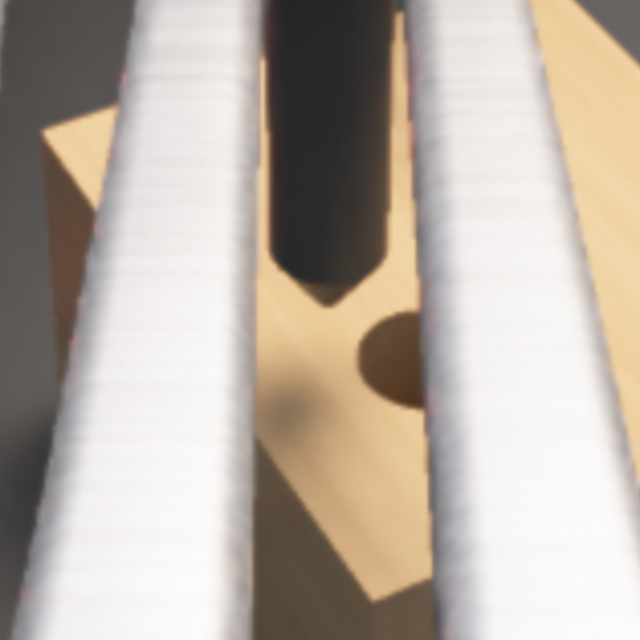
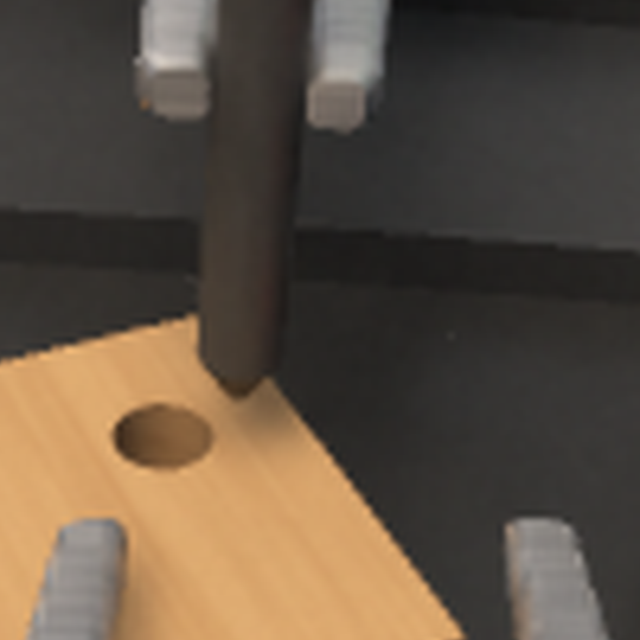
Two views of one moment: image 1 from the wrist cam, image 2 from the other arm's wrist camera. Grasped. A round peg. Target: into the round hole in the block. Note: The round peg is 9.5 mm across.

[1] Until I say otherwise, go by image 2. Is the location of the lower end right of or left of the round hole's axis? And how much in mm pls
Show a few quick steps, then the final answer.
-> Lower end at x=237, y=394, round hole at x=162, y=436
Gap along the axis ≈ 6.7 mm
Pushed straight in, it lands at x=233, y=440
Its miss has a component of 71.2 px right
Scale that way ≈ 8.94 px/mm
Offset = 71.2 / 8.94 = 8.0 mm
Answer: 8.0 mm right
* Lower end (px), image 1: x=327, y=298
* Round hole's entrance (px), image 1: x=427, y=358
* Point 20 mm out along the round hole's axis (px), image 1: x=433, y=168
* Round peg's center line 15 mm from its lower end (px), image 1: x=328, y=151
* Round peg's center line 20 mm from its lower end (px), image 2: x=247, y=244
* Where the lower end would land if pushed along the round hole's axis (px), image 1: x=327, y=359
